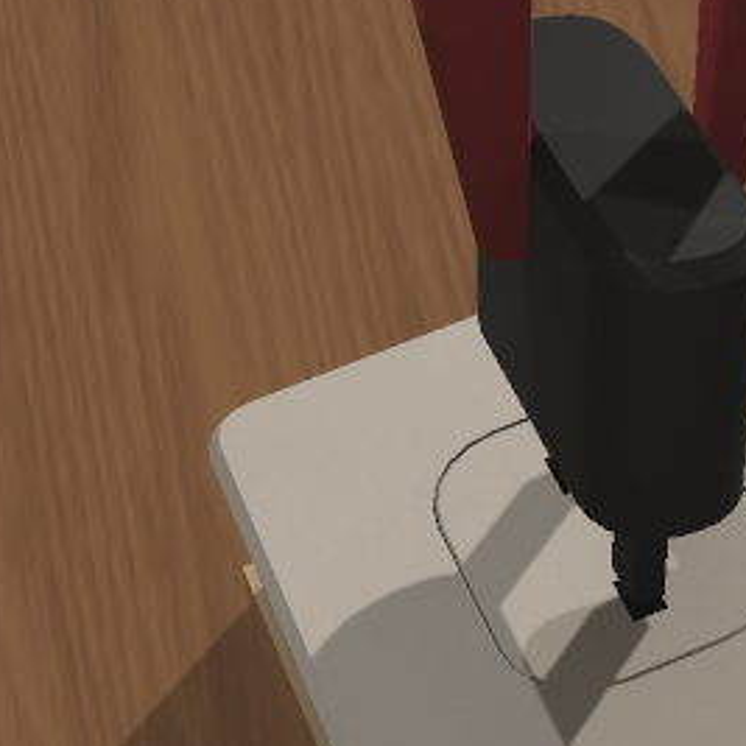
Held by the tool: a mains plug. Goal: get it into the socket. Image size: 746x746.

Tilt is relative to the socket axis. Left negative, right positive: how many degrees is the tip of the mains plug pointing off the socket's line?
-10°
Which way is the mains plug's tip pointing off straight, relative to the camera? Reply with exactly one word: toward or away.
toward
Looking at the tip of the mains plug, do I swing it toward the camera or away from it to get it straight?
Away
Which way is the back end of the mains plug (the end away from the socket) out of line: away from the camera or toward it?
Away from the camera
